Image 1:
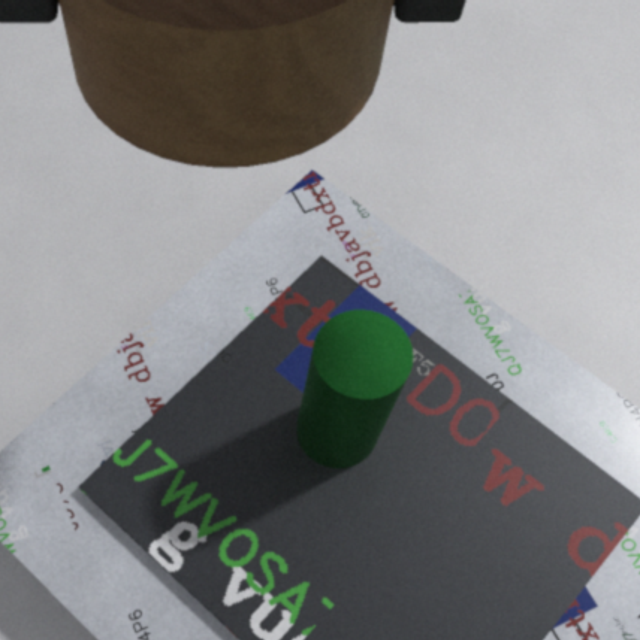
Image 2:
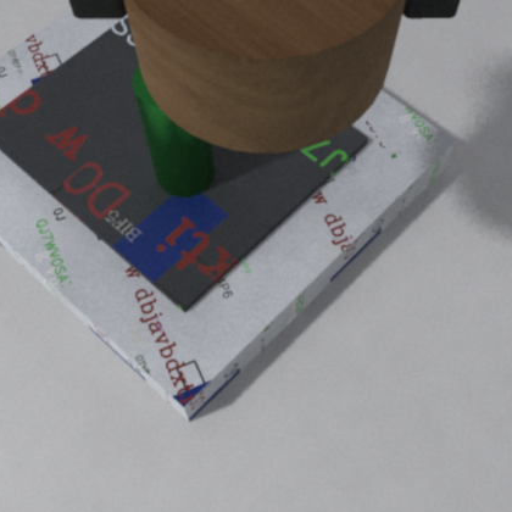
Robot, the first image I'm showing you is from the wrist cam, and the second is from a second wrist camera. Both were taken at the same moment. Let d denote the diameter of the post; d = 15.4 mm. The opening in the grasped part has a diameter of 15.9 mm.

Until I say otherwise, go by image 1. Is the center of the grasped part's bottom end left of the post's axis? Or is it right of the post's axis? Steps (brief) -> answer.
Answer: Leading end at (226, 51), post at (363, 353)
Gap along the axis ≈ 32.8 mm
Pushed straight on, it lands at (227, 214)
Its miss has a component of 153.3 px left
Scale that way ≈ 6.3 px/mm
Offset = 153.3 / 6.3 = 24.3 mm
So: Left
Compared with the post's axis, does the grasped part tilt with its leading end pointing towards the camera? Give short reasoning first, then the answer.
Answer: If it were straight, the grasped part would be seen about 47° from end-on
It's seen about 50° from end-on
Its top leans 50 - 47 = 3° away from the camera, so its leading end points towards the camera
So: Yes
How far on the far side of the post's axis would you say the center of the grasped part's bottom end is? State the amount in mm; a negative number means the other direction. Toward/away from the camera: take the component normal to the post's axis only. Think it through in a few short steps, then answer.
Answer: Image 1: leading end at (226, 51), post at (363, 353)
Image 2: leading end at (264, 47), post at (168, 79)
Let g be the gap along the axis, d the offset away from image 1's camera, and s the offset to the right in image 1
s ≈ -24.3 mm
In image 1 it looks 30.8 mm out along the axis: 0.48 g + 0.86 d + 0.18 s = 30.8
In image 2 it looks 2.4 mm out along the axis: 0.71 g - 0.67 d + 0.24 s = 2.4
Solving: g = 32.9 mm, d = 22.6 mm
So: 22.6
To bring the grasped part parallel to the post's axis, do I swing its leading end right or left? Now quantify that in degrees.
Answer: Left, 1°
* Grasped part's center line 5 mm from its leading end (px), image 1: (226, 16)
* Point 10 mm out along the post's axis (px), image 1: (374, 320)
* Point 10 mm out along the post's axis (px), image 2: (161, 41)
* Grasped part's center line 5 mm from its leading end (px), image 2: (264, 21)
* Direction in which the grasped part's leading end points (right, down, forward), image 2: [-0.01, 0.31, 0.95]
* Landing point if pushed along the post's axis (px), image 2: (265, 179)
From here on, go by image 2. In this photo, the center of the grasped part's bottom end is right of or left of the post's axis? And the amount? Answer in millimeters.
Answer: Right, 17.8 mm
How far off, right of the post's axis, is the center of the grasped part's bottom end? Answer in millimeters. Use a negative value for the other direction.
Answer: 17.8
